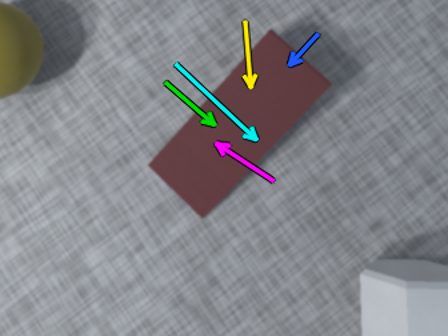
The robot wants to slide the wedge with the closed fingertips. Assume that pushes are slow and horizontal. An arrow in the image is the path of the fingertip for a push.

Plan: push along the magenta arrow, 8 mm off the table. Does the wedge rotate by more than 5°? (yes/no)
yes
